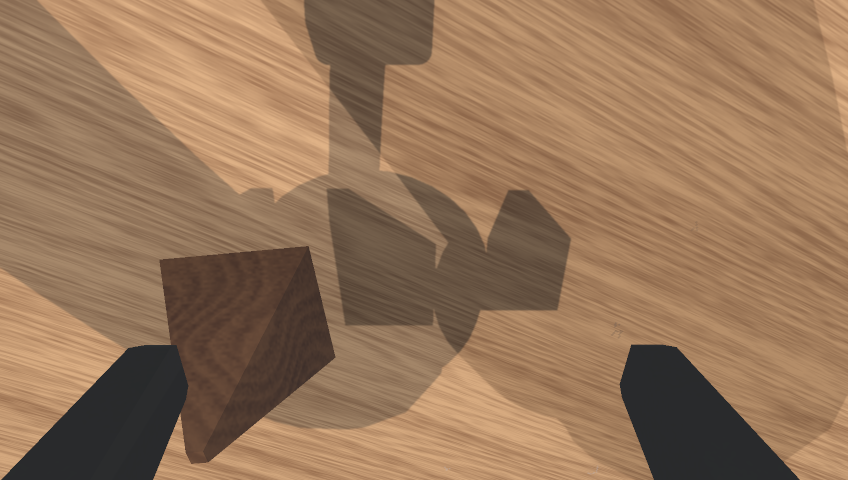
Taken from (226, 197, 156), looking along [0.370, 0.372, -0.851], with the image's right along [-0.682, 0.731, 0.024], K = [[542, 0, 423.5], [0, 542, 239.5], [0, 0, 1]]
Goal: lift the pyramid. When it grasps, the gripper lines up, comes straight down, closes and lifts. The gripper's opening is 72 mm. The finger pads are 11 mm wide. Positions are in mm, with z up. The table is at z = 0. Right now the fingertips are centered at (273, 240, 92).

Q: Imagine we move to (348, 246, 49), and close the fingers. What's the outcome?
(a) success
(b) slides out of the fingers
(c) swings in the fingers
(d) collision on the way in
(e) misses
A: a

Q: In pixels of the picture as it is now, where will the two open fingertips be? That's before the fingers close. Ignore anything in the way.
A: (120, 411) and (374, 410)

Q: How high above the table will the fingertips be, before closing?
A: 49 mm

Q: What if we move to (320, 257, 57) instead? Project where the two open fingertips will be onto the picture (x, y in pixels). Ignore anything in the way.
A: (195, 401) and (472, 399)

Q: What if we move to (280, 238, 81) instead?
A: (171, 341) and (567, 340)

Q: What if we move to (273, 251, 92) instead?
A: (241, 397) and (663, 396)

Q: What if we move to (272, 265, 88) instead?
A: (314, 417) and (701, 415)
